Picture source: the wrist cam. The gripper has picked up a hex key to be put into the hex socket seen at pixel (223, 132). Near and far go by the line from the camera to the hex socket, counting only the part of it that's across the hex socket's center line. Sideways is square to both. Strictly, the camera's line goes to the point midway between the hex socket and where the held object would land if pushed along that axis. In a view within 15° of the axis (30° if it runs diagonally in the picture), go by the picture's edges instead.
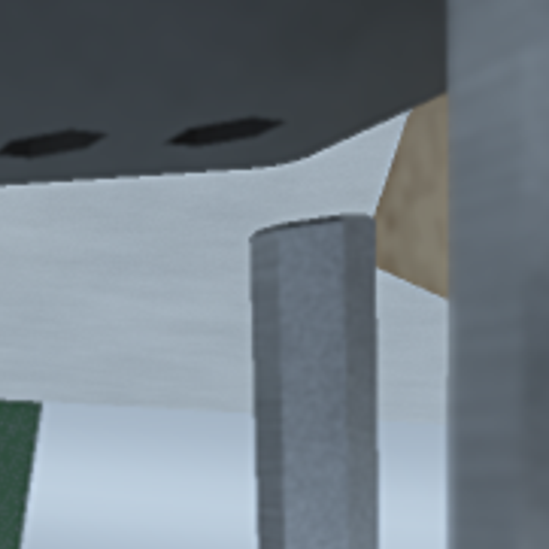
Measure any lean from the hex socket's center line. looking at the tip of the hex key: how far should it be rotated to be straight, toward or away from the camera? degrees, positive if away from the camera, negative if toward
+3.7°
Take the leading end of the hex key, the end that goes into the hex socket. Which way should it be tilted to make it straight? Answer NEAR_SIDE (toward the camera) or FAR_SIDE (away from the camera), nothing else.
FAR_SIDE
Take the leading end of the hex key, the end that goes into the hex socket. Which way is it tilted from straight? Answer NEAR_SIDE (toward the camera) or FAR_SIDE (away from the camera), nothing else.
NEAR_SIDE
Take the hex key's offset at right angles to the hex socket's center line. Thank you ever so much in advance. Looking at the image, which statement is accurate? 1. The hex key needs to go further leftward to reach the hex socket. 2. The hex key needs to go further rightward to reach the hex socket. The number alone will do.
1
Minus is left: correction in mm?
-6.3 mm
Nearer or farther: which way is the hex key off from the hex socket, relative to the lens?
Nearer
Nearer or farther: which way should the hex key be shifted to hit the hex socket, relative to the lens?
Farther
